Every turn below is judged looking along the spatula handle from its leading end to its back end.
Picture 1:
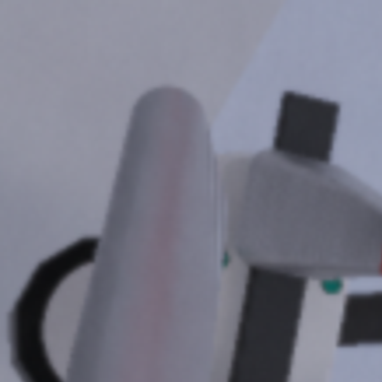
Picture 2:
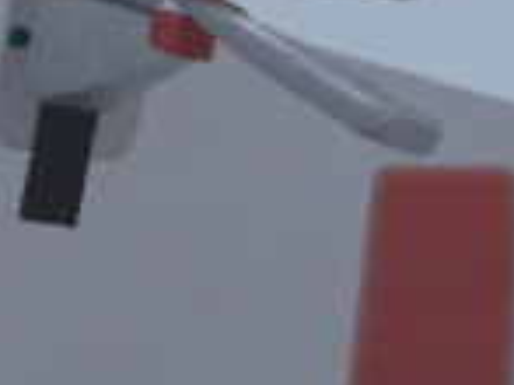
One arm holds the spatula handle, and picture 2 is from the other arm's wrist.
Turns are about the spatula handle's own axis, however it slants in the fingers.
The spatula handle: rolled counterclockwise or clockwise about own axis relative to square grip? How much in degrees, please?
9° clockwise
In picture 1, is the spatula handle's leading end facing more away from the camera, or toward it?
Away
